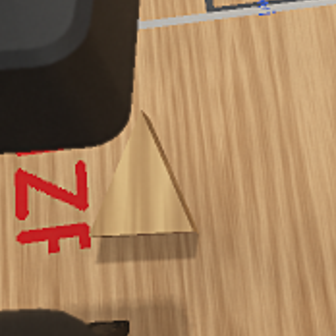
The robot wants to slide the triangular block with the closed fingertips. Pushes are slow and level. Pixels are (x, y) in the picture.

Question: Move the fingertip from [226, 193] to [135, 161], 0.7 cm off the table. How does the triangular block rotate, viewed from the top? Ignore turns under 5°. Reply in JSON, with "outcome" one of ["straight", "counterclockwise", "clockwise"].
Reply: {"outcome": "counterclockwise"}
